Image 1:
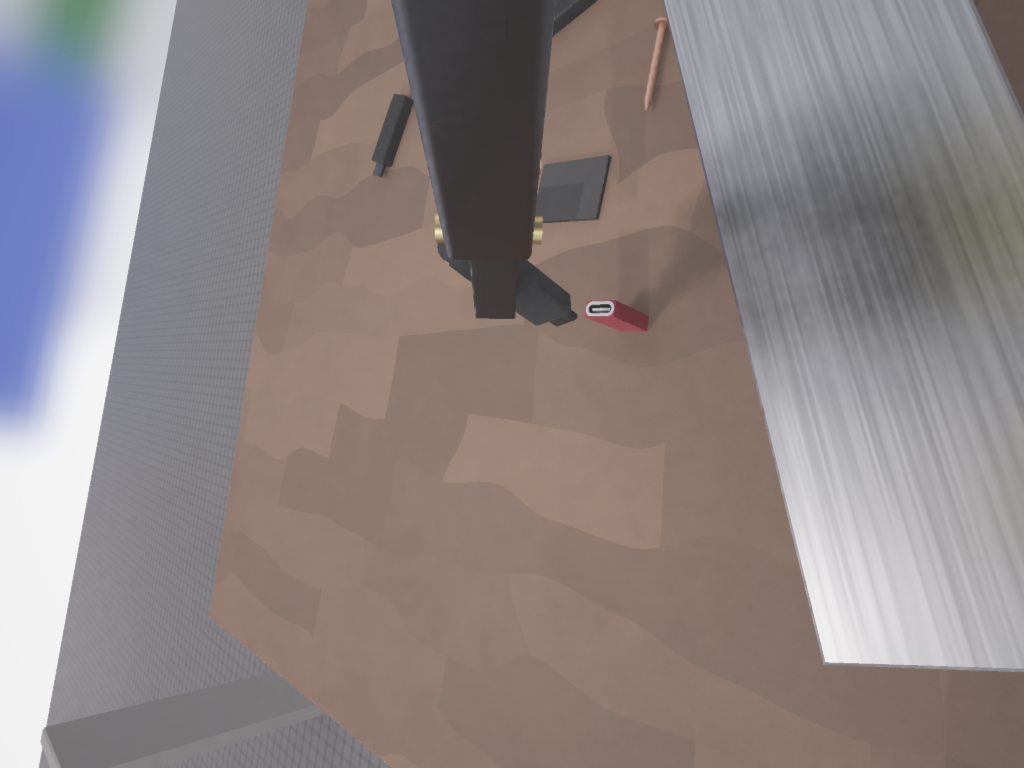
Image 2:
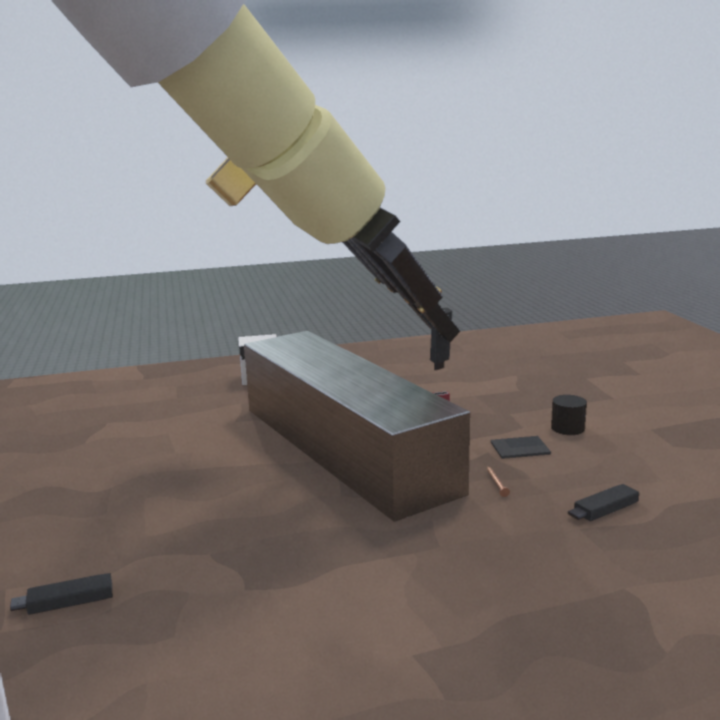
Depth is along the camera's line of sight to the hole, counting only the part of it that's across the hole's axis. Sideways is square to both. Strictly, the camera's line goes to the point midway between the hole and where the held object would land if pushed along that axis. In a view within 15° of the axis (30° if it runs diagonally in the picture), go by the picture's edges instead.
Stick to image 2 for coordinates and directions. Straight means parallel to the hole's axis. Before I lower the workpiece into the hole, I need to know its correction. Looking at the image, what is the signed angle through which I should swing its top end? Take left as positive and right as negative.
3°
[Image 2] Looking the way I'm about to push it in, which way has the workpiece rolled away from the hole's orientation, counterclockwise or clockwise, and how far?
Counterclockwise, 19°.
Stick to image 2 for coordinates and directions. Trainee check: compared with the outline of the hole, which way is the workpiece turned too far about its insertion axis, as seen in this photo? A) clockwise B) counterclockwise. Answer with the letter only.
B
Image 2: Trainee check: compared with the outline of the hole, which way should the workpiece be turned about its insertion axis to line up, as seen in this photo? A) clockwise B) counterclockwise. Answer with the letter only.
A
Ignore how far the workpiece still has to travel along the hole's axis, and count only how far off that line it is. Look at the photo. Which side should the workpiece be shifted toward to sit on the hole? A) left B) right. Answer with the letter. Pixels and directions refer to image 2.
B
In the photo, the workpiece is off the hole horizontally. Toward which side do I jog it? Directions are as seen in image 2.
The right side
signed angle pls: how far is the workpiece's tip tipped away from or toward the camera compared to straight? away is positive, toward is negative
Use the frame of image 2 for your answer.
+10°
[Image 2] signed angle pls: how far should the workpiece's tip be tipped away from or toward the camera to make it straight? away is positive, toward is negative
-10°
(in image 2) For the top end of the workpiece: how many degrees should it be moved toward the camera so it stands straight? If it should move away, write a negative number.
-10°
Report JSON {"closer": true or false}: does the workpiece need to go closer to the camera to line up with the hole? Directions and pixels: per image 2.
{"closer": true}
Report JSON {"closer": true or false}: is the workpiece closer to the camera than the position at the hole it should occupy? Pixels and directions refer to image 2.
{"closer": false}
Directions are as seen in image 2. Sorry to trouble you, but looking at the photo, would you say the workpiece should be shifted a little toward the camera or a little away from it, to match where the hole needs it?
toward
